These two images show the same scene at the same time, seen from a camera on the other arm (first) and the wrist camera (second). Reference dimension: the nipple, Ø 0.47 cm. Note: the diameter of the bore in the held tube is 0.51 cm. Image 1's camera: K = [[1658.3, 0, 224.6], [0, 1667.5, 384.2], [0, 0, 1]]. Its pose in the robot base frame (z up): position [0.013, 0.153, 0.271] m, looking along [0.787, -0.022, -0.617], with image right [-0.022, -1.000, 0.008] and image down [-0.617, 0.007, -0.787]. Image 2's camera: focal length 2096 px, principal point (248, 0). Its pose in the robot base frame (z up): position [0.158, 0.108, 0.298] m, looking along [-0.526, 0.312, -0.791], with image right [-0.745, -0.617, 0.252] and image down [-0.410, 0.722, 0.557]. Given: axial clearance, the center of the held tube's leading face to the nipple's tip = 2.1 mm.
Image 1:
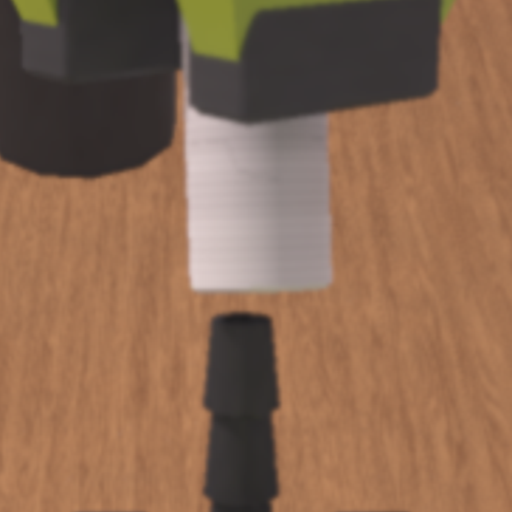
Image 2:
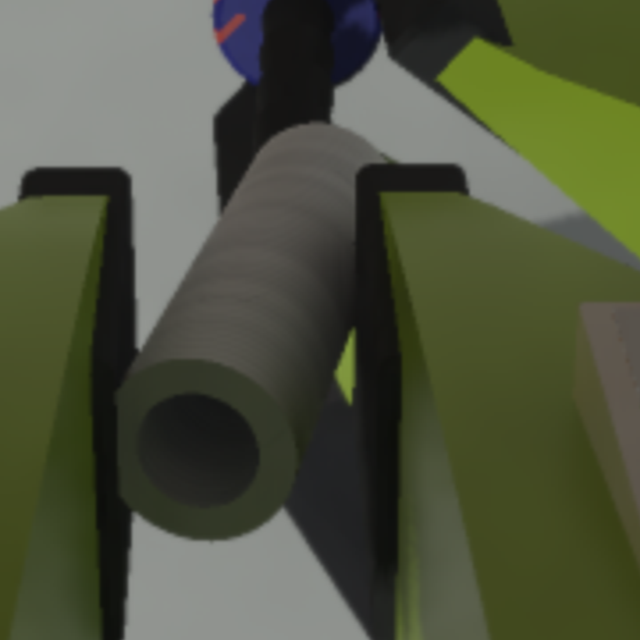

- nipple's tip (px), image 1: (241, 319)
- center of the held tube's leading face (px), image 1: (261, 289)
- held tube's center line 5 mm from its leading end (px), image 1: (258, 202)
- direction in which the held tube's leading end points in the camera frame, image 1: [0.03, 0.99, 0.10]
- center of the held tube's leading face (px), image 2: (322, 193)
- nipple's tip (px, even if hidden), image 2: (292, 177)
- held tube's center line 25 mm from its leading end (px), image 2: (220, 404)
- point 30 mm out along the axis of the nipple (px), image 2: (280, 503)
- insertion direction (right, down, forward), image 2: [0.04, -0.37, 0.93]
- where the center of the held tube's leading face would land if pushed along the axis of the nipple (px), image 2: (322, 176)
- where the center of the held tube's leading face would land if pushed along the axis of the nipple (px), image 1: (261, 324)
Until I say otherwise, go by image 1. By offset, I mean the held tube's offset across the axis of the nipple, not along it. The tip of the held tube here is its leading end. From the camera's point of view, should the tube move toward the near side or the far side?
Toward the far side.
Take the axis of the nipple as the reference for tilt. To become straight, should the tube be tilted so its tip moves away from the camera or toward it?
It should be tilted so its tip moves away from the camera.
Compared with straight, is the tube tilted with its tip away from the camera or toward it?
It's tilted with its tip toward the camera.
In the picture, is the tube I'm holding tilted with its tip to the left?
No
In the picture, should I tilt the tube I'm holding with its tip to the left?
Yes
